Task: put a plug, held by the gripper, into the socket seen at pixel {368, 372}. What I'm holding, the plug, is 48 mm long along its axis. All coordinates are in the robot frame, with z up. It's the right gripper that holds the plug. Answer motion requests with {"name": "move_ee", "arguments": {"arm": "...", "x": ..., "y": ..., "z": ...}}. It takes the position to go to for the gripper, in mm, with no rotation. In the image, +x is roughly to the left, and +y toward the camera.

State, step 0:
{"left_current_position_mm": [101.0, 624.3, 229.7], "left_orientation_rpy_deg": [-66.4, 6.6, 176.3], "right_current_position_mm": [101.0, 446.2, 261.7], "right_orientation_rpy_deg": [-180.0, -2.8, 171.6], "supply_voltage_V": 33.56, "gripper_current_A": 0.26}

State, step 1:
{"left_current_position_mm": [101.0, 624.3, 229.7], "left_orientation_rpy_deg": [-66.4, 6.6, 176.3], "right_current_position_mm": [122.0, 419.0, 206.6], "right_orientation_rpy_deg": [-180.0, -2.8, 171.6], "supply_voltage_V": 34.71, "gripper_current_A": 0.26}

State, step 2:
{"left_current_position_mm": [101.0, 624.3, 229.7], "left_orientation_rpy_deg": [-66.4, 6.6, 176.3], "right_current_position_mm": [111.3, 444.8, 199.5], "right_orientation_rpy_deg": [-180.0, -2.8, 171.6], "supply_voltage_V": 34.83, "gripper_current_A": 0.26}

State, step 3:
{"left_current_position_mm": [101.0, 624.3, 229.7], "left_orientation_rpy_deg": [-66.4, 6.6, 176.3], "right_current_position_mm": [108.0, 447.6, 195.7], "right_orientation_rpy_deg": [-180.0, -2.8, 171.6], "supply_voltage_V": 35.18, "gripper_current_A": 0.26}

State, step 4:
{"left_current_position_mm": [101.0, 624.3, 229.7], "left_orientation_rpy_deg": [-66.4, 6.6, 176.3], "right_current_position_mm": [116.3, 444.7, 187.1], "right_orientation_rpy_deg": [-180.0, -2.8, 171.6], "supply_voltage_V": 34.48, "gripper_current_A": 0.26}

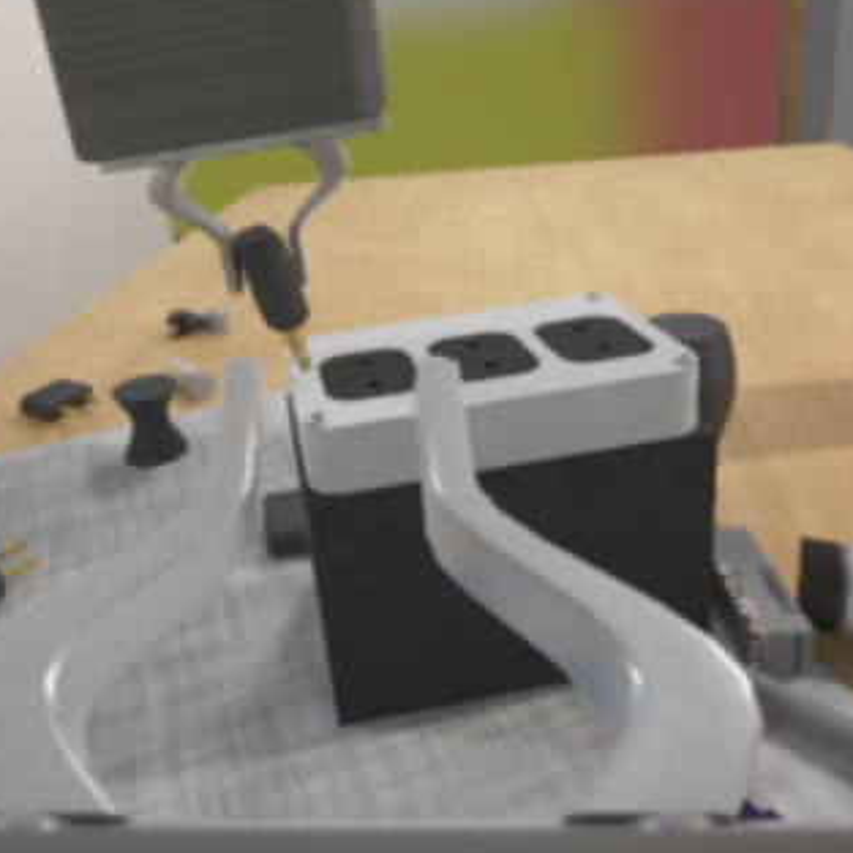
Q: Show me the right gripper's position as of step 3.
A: [108.0, 447.6, 195.7]

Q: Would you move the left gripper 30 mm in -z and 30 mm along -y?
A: {"name": "move_ee", "arguments": {"arm": "left", "x": 101.0, "y": 594.3, "z": 199.7}}
